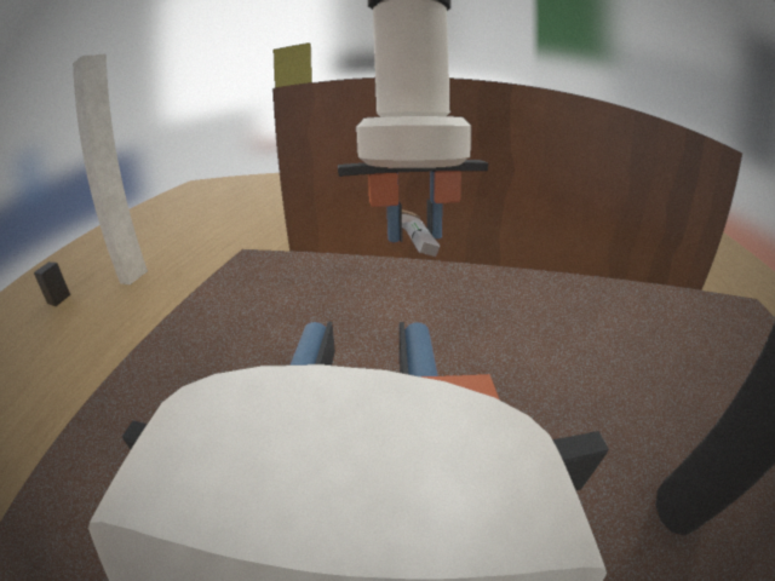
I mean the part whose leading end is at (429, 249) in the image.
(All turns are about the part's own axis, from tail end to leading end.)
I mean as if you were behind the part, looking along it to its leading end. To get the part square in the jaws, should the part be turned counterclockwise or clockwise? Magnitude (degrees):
clockwise, 20°
